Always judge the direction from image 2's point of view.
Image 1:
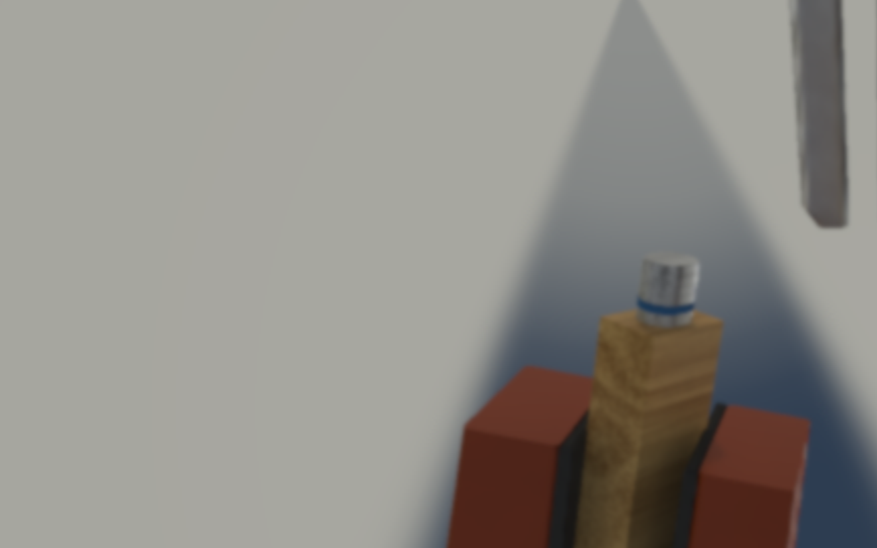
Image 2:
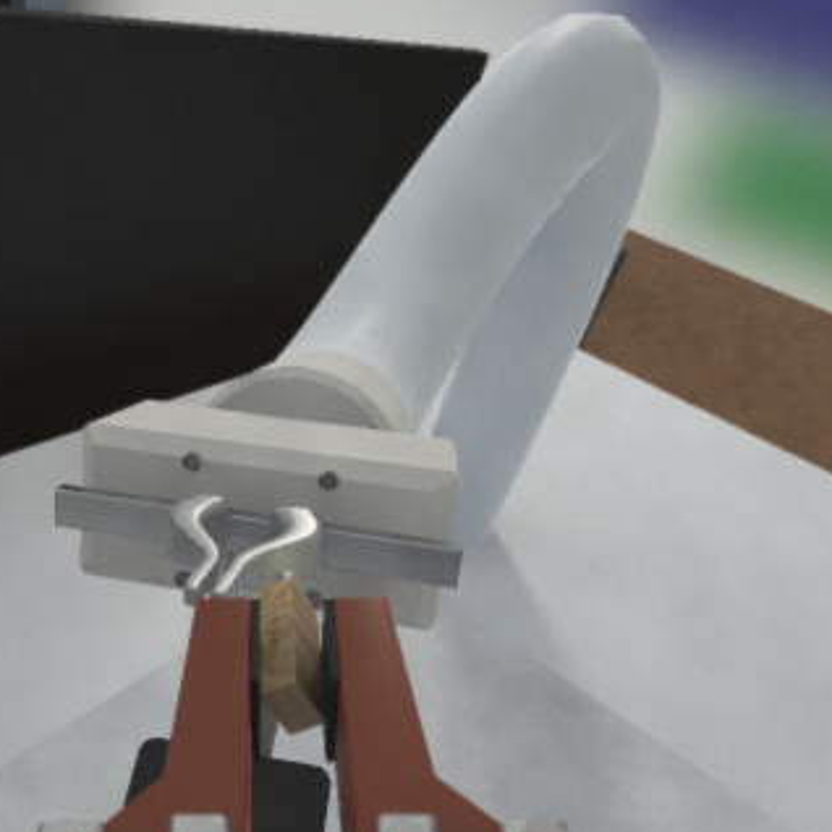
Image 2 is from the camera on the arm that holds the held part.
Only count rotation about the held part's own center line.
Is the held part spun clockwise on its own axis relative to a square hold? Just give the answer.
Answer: no
